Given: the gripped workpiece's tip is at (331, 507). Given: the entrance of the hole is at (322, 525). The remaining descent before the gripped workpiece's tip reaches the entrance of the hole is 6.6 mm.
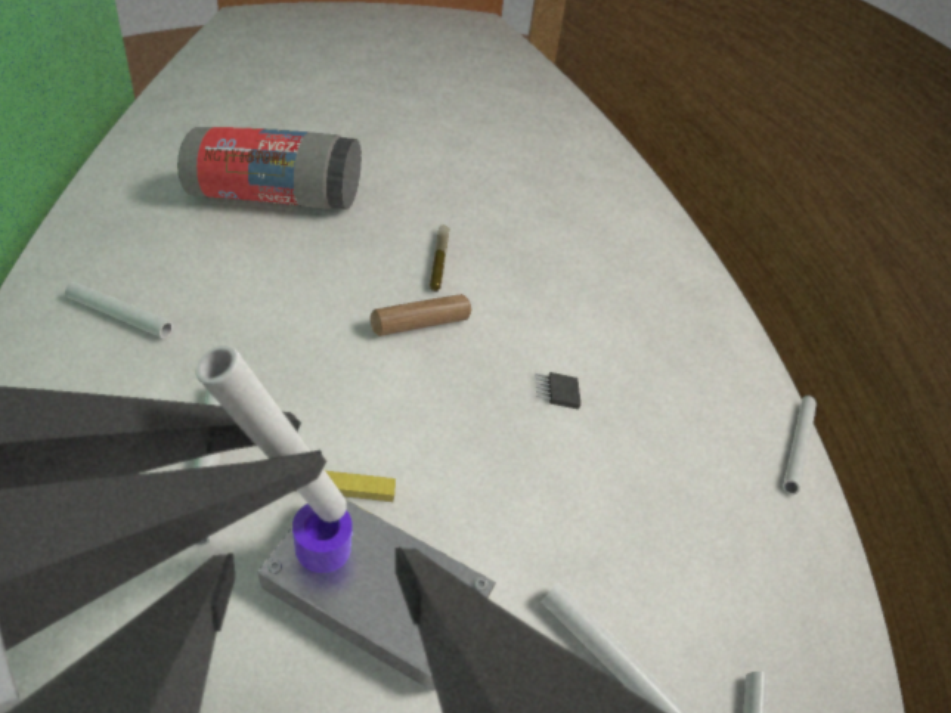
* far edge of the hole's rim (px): (322, 511)
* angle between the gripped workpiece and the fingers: 48.2 degrees
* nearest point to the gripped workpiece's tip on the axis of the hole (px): (322, 516)

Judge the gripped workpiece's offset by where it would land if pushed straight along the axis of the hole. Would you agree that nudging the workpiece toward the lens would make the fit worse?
No

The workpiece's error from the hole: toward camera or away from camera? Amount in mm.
Away from camera, 4.4 mm.

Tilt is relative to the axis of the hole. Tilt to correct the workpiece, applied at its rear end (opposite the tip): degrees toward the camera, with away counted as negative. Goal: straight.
-8.0°

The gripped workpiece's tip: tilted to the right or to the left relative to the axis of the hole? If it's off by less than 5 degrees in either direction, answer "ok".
right

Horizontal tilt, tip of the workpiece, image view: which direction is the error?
Right
